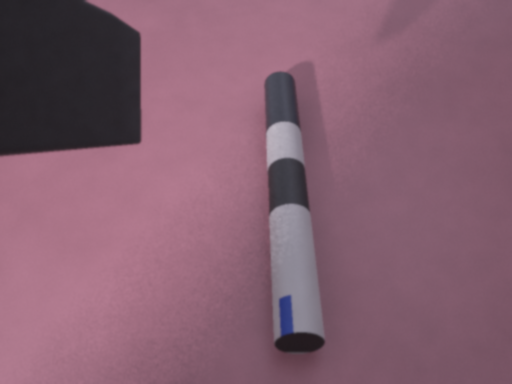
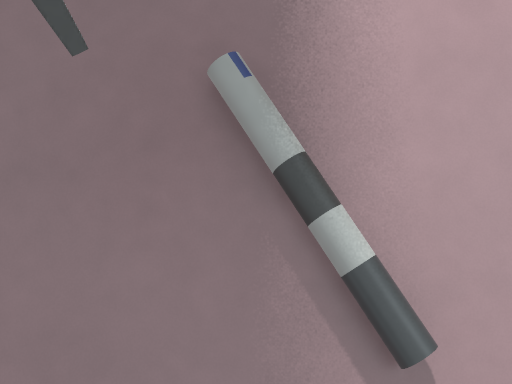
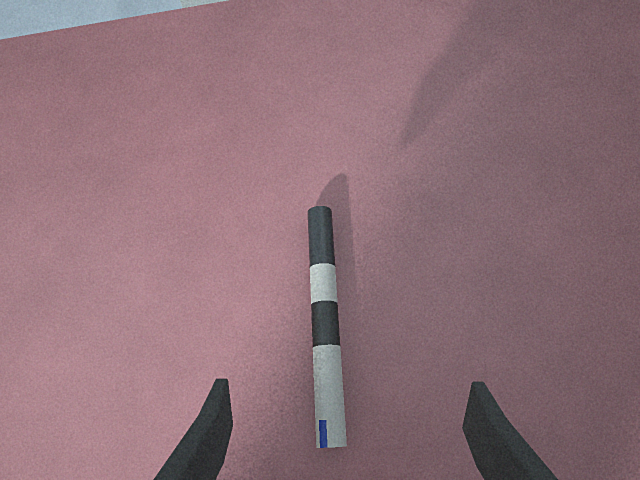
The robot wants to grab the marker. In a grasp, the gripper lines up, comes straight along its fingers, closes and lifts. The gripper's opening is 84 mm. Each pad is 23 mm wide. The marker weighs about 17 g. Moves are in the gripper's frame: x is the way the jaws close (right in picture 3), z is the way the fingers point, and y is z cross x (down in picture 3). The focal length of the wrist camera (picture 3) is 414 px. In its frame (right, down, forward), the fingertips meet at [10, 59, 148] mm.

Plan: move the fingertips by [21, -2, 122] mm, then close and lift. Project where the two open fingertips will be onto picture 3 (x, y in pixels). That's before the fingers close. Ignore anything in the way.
[304, 247] and [440, 248]

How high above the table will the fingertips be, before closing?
15 mm

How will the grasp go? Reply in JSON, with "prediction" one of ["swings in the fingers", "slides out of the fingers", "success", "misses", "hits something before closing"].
{"prediction": "success"}

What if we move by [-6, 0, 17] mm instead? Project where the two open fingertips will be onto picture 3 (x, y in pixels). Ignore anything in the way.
[224, 369] and [438, 372]

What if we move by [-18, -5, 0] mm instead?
[179, 392] and [418, 395]

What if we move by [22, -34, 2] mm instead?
[289, 321] and [548, 324]

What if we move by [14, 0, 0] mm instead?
[270, 403] and [506, 406]

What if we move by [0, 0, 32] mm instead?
[246, 344] and [443, 346]

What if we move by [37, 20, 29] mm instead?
[332, 385] and [523, 387]

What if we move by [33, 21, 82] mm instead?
[322, 316] and [474, 318]

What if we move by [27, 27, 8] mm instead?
[307, 437] and [516, 440]
